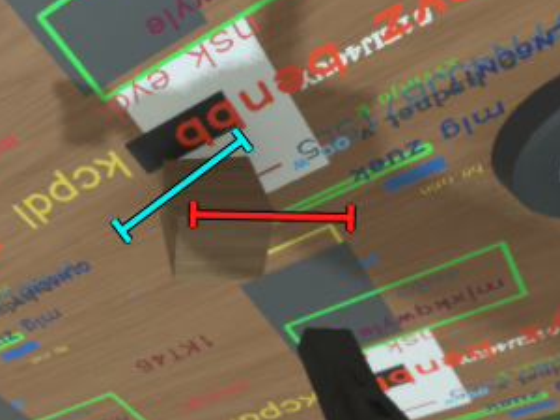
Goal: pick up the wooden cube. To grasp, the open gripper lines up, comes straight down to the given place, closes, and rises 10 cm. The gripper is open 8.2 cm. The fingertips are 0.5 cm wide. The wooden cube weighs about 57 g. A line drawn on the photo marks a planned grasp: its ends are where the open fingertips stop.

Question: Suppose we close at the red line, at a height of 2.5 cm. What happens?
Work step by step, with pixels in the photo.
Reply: Open fingertips: [193, 214] and [350, 217]
Way in: a finger hits the wooden cube at [182, 238].
Answer: A finger hits the wooden cube on the way in.
